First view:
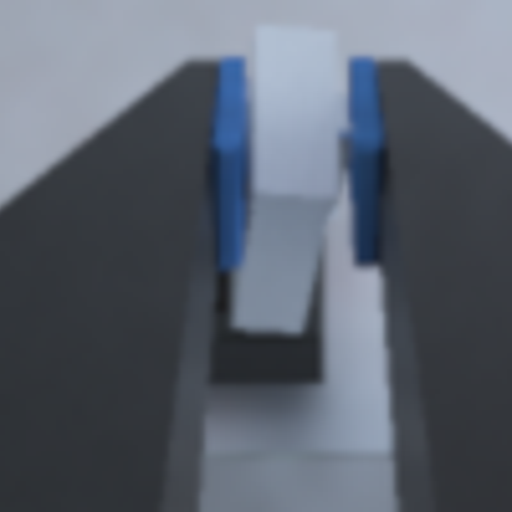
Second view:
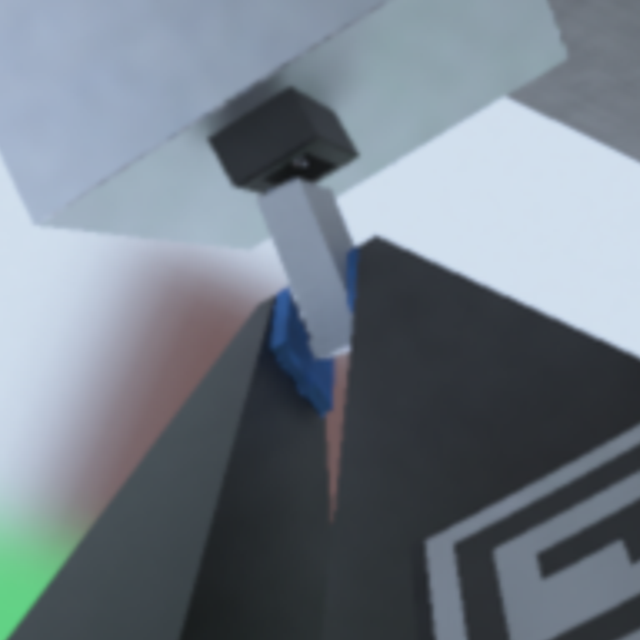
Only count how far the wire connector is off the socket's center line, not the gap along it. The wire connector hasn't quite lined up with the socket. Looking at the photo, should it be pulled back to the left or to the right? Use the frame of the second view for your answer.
It should be pulled back to the right.

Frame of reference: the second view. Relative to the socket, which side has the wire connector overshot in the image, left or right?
Left

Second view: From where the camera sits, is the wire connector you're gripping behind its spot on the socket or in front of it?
In front

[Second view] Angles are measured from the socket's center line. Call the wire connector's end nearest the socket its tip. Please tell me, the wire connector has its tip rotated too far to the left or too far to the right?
Too far to the right.

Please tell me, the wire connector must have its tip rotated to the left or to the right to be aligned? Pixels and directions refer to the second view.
To the left.
